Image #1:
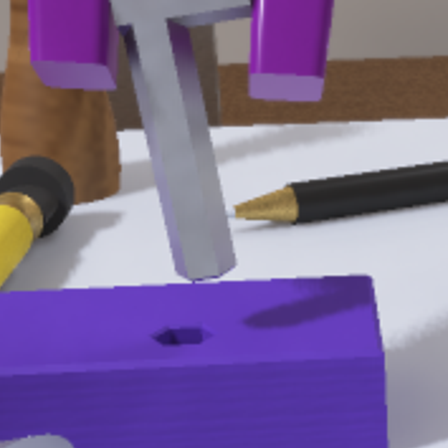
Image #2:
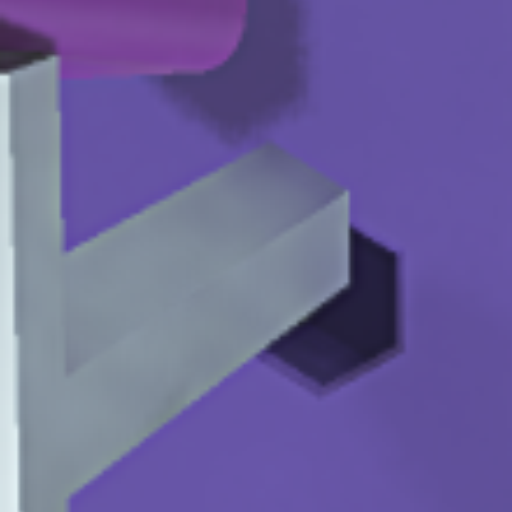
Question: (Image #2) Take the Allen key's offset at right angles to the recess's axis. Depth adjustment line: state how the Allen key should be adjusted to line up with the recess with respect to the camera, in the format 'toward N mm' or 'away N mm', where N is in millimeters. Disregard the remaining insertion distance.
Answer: away 2 mm
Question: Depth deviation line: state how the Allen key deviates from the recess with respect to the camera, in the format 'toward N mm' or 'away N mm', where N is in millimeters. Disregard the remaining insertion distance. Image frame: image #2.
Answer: toward 2 mm
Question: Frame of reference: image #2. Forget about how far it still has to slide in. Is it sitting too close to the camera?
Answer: Yes
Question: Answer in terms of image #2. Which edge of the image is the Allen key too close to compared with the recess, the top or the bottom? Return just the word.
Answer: top
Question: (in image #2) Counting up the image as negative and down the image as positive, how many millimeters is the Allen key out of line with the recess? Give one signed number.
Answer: -4 mm
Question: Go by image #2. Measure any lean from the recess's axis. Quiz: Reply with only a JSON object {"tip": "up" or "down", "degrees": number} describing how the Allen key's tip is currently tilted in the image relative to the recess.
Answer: {"tip": "up", "degrees": 7}
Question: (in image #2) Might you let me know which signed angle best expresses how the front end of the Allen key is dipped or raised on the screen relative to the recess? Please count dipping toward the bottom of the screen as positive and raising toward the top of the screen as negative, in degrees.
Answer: -7°
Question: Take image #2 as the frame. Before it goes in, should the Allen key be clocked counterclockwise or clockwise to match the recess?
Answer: counterclockwise
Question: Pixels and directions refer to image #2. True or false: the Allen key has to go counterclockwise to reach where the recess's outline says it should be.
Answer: True.
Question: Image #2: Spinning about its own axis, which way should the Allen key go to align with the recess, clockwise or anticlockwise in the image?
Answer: It should go anticlockwise.
